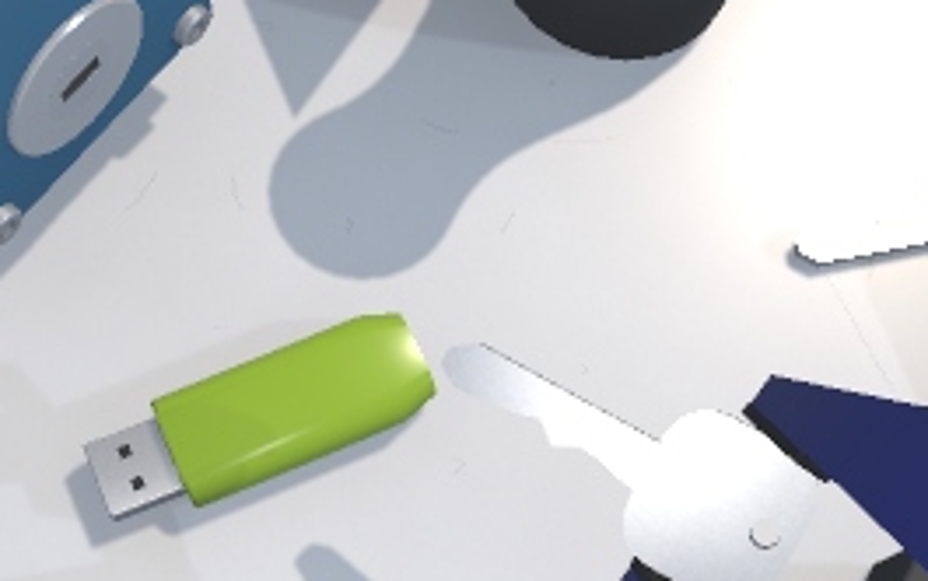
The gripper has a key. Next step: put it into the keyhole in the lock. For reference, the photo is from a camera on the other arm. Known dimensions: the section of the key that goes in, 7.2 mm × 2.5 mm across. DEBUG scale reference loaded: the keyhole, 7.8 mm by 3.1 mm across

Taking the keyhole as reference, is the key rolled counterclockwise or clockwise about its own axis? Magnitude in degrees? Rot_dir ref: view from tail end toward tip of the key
Unclear from this view: probably between 16° counterclockwise and 47° counterclockwise. I'd look again from closer, or from another side.
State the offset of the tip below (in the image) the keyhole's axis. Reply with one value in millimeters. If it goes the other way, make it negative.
0.2
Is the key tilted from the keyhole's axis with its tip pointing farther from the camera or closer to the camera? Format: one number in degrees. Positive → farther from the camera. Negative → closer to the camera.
7
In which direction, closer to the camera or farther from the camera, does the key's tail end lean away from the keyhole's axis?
Closer
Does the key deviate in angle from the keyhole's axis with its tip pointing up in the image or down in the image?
Down
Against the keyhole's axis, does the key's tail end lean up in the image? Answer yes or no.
Yes
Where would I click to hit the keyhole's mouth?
(80, 79)
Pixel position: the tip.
(447, 355)
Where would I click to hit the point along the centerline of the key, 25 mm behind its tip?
(611, 447)
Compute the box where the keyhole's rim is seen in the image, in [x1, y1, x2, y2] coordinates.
[60, 55, 100, 103]
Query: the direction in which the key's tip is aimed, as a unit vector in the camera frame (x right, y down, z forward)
[-0.82, -0.42, 0.38]
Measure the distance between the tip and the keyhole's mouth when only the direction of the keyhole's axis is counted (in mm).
65.4
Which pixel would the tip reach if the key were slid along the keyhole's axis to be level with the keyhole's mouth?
(81, 81)
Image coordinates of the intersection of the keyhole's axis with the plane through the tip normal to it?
(447, 353)
